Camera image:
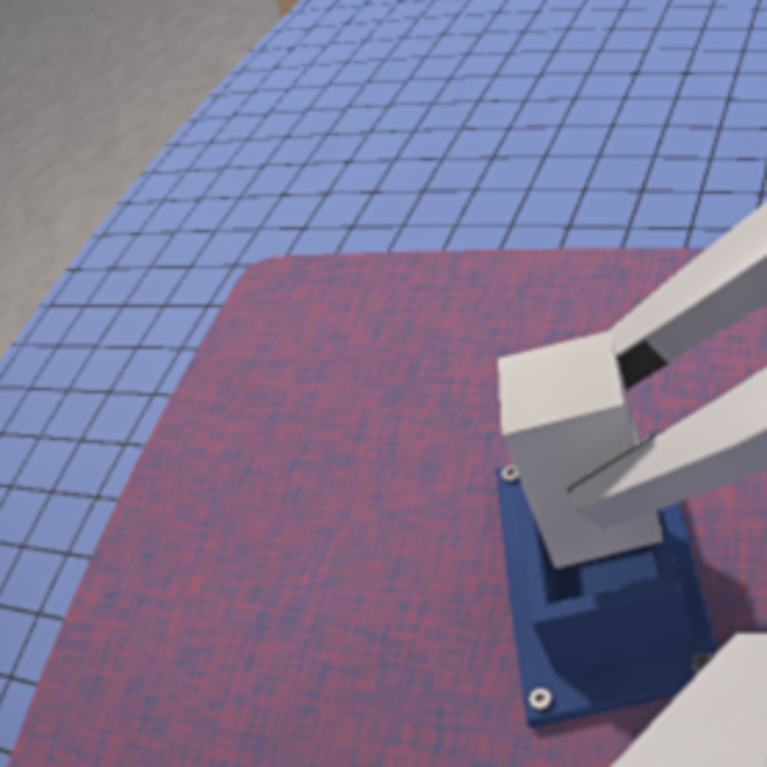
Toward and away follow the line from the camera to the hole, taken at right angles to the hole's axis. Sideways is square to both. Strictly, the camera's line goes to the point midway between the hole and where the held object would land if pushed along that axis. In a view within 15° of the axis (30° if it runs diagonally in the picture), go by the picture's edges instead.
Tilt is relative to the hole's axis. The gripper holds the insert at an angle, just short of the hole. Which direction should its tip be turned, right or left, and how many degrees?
Left, 2 degrees
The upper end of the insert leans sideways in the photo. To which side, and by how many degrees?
Left, 2°
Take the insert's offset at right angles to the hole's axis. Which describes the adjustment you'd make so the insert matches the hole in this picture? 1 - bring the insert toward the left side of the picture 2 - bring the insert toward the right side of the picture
1
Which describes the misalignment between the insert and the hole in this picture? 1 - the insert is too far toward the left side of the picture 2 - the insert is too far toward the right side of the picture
2
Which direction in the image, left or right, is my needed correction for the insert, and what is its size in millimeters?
Left, 4.2 mm
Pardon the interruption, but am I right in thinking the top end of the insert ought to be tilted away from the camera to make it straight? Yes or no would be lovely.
No
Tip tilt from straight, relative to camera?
6° toward the camera.
